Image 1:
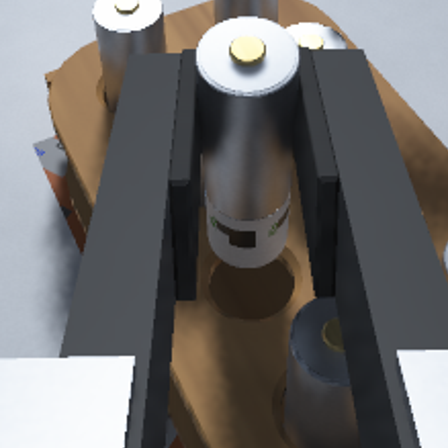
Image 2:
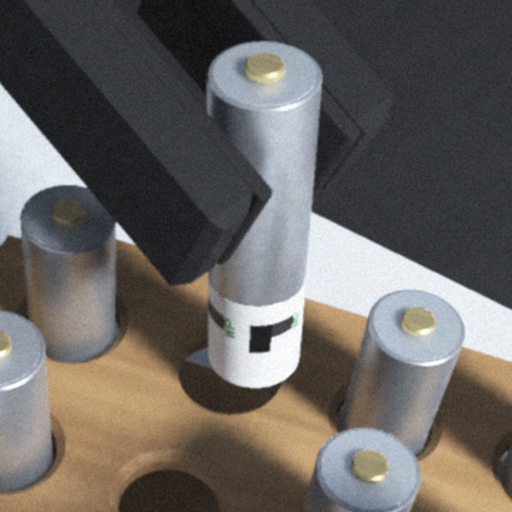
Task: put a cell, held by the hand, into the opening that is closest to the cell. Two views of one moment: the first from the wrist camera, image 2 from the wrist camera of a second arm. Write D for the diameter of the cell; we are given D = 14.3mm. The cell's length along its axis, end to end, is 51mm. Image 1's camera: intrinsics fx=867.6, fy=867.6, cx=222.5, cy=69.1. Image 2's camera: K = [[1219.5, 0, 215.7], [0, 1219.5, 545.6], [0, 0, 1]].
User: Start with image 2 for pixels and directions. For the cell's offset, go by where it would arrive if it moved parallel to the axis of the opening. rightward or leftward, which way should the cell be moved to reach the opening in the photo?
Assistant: leftward
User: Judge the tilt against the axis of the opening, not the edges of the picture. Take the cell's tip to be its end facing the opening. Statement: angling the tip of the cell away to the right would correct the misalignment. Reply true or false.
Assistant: false
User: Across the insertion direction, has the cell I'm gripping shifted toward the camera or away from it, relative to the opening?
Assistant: It has shifted toward the camera.
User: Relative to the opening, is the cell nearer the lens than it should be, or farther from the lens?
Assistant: Nearer
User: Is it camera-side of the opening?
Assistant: Yes.
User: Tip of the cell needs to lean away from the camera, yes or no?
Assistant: Yes
